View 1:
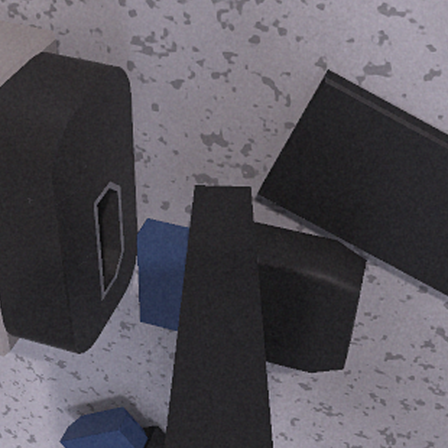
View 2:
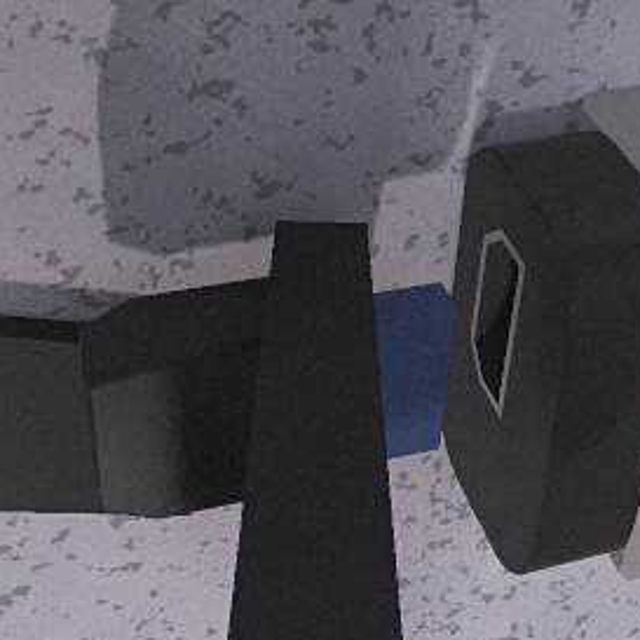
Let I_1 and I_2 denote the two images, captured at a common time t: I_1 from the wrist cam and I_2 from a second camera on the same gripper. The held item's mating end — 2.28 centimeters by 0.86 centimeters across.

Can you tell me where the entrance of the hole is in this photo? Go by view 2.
(494, 315)
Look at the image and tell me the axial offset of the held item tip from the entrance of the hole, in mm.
10 mm
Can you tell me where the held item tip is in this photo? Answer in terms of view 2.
(436, 358)
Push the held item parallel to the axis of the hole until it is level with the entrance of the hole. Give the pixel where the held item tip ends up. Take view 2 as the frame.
(511, 343)
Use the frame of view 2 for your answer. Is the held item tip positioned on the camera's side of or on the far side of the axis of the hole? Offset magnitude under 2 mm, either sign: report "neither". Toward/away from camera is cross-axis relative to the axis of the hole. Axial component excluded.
camera's side
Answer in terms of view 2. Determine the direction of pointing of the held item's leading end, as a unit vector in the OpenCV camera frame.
[0.95, -0.14, 0.29]
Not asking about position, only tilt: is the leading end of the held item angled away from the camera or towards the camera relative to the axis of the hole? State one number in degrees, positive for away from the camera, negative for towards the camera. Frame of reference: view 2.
-0.4
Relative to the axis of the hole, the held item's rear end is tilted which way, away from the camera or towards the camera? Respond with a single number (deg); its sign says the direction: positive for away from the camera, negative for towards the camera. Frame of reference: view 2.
+0.4
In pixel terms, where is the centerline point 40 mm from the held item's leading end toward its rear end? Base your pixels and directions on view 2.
(101, 419)
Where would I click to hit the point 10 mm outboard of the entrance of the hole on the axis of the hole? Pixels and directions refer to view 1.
(156, 247)
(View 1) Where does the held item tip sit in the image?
(146, 265)
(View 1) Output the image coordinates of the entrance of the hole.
(110, 236)
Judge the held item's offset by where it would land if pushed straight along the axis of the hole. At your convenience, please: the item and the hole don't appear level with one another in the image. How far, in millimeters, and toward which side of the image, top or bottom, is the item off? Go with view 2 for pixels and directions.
Toward the bottom, 4 mm
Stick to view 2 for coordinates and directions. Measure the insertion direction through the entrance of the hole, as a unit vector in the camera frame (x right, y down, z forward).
[0.94, -0.16, 0.30]
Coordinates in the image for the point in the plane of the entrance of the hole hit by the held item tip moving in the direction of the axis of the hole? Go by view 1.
(98, 253)
